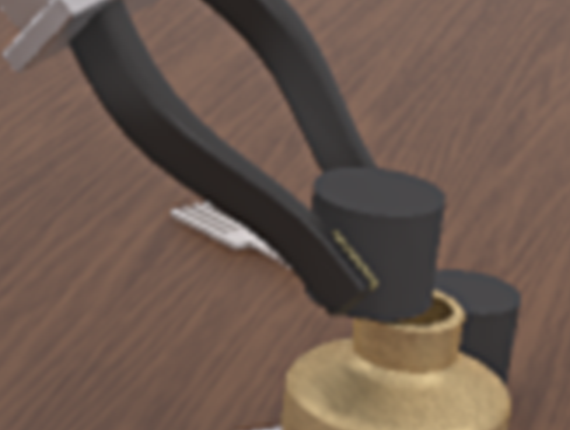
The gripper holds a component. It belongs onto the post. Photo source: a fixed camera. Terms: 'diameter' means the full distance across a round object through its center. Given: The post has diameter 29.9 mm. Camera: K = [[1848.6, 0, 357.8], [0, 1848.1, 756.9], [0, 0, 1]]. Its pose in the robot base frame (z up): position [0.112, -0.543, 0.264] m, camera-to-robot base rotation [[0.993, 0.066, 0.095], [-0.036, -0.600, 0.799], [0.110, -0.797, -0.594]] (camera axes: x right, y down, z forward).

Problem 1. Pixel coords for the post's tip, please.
(410, 306)
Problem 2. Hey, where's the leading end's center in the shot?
(367, 294)
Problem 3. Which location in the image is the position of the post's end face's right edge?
(461, 312)
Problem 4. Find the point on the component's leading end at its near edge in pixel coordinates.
(363, 320)
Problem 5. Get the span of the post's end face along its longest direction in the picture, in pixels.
103
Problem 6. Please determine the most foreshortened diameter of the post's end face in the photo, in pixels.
41
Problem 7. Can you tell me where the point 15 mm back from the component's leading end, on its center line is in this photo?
(373, 242)
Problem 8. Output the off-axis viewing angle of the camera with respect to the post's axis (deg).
67
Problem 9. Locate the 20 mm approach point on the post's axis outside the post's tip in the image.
(419, 236)
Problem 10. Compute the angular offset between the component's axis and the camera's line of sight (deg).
67
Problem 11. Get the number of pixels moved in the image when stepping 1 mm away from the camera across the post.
1.4
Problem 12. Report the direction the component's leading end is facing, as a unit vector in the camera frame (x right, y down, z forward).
[-0.11, 0.80, 0.60]
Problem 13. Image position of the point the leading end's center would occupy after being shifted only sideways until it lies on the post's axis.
(410, 302)
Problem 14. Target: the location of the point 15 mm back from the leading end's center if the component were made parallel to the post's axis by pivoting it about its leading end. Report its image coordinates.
(373, 242)
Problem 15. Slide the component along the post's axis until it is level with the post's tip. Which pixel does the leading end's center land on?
(367, 297)
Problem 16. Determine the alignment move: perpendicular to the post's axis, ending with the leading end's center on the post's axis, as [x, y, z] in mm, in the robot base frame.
[11.8, -3.1, 0.0]
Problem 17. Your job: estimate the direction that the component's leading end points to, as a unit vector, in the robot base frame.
[0.00, 0.00, -1.00]
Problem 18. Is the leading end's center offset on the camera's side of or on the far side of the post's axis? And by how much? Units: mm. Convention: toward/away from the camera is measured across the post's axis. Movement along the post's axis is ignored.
Can't tell exactly from this view: somewhere between 5.0 mm to the camera's side and 6.0 mm to the far side. I'd look again from closer, or from another side.
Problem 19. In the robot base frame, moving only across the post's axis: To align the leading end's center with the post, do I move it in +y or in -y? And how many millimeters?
Can't tell exactly from this view: probably between 5.0 mm -y and 5.0 mm +y. I'd look again from closer, or from another side.
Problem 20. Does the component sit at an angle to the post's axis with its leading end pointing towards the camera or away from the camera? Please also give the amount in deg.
0 deg
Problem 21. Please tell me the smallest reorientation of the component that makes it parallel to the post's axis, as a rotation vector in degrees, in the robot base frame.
[0, 0, 0]
